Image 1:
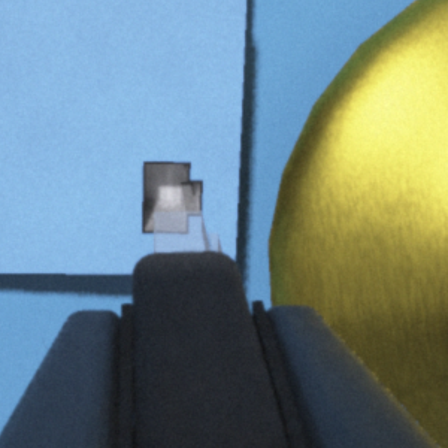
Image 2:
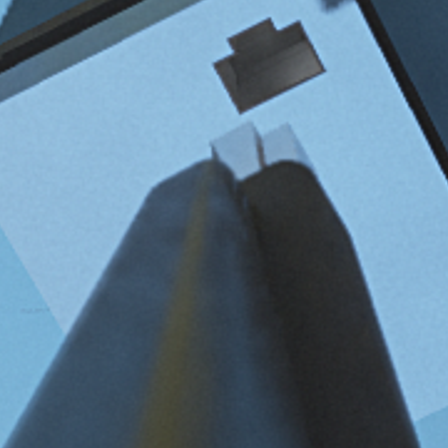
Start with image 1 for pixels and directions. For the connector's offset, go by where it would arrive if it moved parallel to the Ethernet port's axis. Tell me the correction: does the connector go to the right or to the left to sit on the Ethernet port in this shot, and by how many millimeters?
To the left, 1 millimeter

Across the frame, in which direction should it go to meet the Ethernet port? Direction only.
left

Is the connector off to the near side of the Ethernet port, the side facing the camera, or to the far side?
near

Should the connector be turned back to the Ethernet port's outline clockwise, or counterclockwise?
clockwise
